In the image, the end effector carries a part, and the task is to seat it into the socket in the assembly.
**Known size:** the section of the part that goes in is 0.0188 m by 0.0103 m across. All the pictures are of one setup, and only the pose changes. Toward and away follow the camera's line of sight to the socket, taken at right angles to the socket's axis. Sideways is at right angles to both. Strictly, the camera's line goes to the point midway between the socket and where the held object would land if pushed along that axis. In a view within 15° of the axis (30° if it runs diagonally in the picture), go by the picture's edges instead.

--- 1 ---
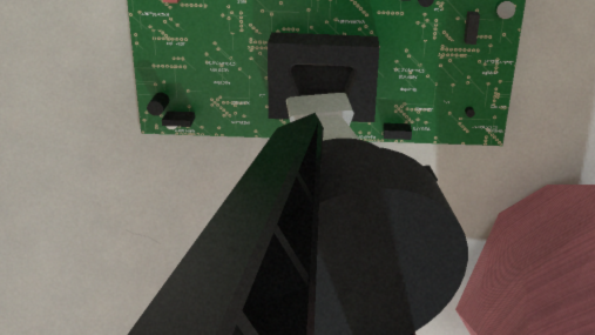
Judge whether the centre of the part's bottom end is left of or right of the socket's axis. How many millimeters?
1.0 mm left
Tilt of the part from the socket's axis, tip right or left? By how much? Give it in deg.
11.2° left
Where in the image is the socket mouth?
(322, 83)
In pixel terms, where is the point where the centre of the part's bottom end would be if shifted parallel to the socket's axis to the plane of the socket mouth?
(318, 91)

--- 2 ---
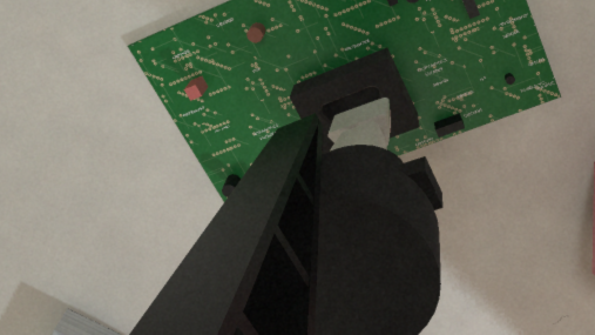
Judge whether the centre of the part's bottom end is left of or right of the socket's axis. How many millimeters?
4.0 mm right
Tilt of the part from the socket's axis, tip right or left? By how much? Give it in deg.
4.5° right
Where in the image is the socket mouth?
(354, 112)
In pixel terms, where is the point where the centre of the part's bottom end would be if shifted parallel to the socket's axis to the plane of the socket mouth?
(367, 101)

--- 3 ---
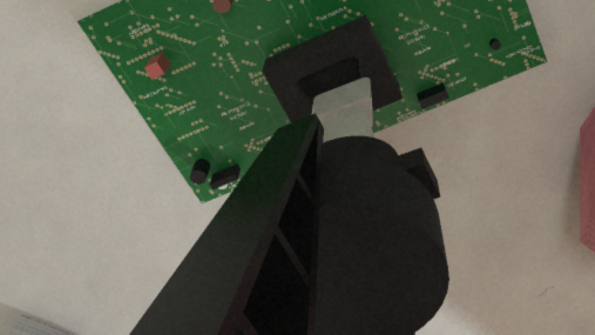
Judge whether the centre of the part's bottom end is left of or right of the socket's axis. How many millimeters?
4.1 mm right
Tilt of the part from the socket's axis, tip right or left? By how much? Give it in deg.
2.8° right
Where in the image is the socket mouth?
(333, 85)
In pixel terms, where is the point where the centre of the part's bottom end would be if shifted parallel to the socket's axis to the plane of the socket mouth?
(346, 93)

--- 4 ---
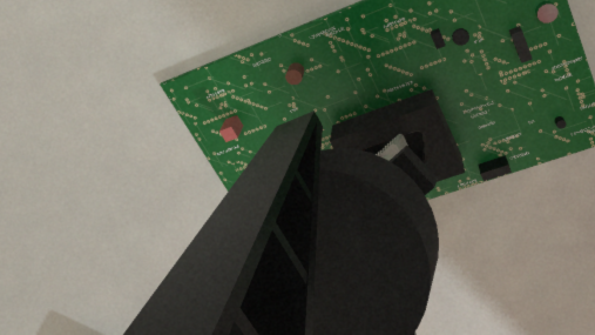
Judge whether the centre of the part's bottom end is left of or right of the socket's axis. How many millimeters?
2.0 mm left
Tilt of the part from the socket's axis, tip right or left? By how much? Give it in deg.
10.9° right
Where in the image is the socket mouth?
(397, 157)
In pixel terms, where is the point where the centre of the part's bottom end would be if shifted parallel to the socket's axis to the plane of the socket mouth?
(391, 157)

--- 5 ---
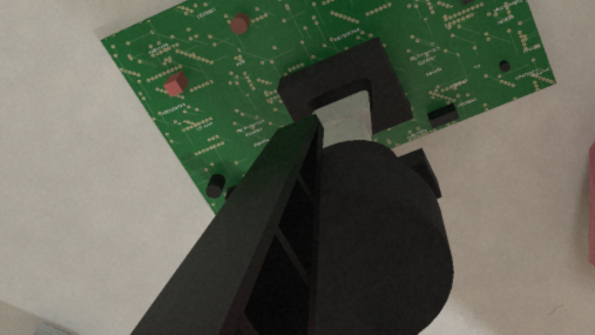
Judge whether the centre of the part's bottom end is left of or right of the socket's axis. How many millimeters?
0.0 mm
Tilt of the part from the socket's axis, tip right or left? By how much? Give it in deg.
0.0°
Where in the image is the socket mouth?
(345, 104)
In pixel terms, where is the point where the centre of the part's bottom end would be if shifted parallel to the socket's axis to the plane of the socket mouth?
(345, 104)

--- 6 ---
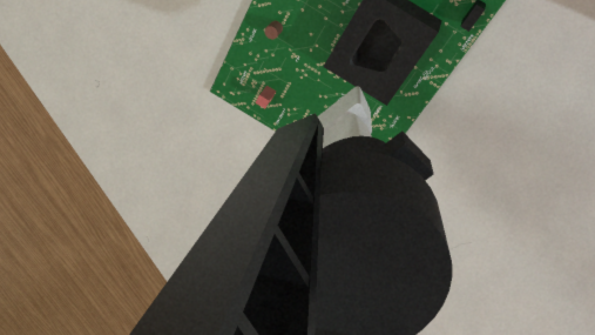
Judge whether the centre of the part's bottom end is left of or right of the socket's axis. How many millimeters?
0.4 mm left
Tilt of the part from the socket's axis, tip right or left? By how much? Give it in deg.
12.2° left
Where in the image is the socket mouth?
(378, 50)
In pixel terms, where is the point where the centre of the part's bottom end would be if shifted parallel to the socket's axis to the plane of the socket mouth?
(367, 69)
